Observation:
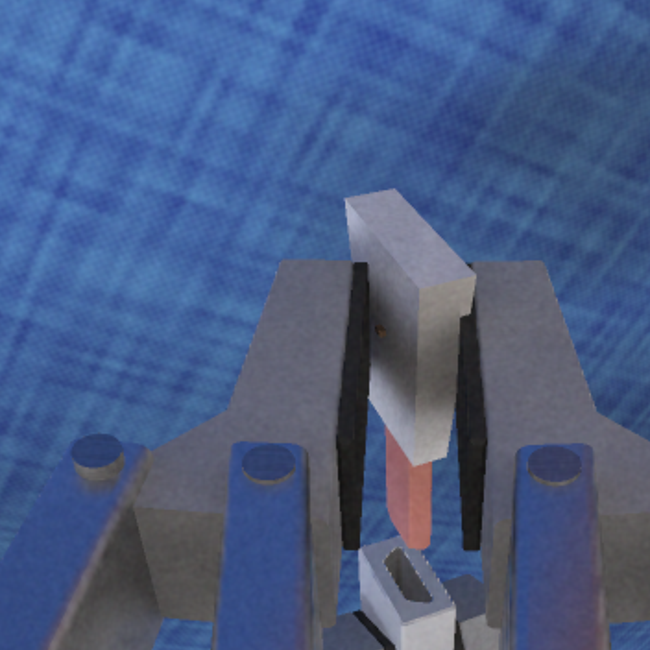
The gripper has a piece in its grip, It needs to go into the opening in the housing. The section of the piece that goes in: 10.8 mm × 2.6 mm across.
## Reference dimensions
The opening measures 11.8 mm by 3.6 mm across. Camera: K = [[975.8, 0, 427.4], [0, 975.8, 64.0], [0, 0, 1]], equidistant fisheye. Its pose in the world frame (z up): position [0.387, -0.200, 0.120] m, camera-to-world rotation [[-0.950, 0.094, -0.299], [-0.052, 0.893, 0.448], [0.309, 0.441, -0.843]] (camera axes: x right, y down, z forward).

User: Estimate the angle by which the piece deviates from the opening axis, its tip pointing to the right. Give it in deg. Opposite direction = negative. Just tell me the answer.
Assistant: 0
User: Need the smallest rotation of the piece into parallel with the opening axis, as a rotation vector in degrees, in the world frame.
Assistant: [0, 0, 0]
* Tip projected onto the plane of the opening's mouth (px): (405, 576)
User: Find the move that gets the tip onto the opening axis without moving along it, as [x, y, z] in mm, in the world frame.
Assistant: [0.0, 0.0, 0.0]
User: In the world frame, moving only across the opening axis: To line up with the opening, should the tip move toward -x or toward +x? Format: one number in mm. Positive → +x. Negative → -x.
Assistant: 0.0
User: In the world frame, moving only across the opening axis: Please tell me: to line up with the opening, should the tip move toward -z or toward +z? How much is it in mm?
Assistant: 0.0 mm
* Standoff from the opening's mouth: 10.2 mm
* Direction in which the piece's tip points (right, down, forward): [-0.01, 0.94, 0.34]
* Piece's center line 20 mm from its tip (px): (405, 427)
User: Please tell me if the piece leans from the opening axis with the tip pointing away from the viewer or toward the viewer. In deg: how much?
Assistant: 0°
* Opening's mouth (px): (405, 576)
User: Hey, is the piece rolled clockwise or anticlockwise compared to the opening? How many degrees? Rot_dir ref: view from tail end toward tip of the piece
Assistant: 0°
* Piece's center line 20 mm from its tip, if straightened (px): (406, 427)
